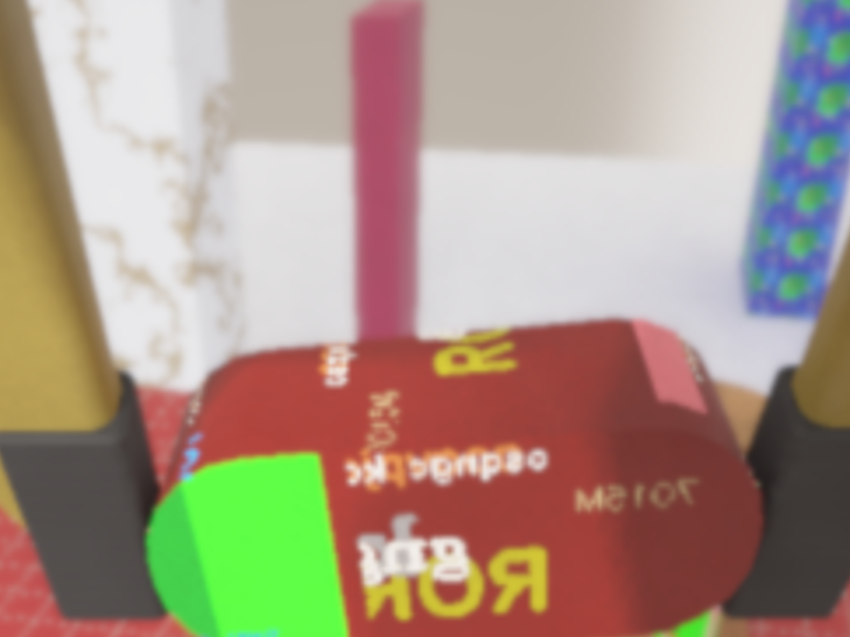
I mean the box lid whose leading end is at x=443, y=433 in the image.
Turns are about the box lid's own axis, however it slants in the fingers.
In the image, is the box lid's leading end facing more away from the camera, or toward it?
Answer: Away

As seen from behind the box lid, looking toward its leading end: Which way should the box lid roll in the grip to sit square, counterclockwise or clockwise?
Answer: Clockwise

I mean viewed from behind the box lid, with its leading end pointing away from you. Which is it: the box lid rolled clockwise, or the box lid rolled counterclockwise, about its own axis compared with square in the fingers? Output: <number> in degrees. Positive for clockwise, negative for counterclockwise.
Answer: -6

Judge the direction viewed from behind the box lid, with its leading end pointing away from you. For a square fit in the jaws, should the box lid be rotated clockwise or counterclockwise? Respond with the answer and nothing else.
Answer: Clockwise

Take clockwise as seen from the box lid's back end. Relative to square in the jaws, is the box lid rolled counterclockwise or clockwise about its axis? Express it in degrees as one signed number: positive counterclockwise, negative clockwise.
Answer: 6
